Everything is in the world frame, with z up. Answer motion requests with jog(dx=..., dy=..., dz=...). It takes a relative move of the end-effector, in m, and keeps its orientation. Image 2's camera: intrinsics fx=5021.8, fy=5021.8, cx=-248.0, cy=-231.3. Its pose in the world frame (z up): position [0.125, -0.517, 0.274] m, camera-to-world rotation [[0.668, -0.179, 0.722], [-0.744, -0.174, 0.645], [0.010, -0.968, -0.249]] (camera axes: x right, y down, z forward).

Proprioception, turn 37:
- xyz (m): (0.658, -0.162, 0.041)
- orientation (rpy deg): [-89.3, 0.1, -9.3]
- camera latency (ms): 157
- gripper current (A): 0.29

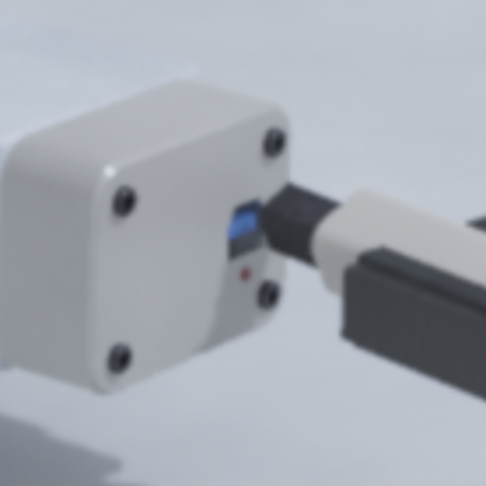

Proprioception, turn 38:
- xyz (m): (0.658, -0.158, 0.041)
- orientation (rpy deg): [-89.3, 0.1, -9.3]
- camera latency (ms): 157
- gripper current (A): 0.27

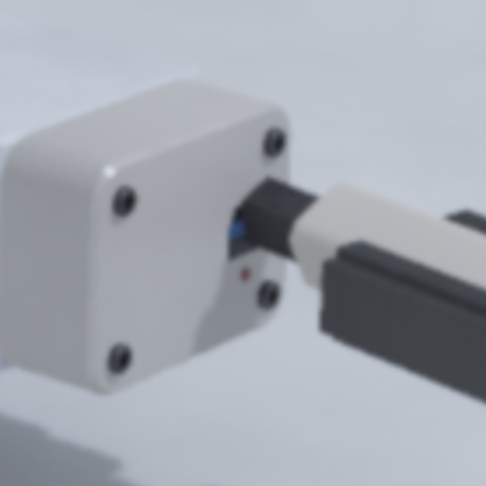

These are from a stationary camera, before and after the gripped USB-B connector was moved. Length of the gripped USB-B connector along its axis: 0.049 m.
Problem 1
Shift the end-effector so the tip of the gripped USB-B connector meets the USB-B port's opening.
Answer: jog(dx=-0.002, dy=0.001, dz=-0.003)
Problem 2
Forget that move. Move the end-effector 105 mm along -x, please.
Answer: jog(dx=-0.105, dy=0.000, dz=0.000)
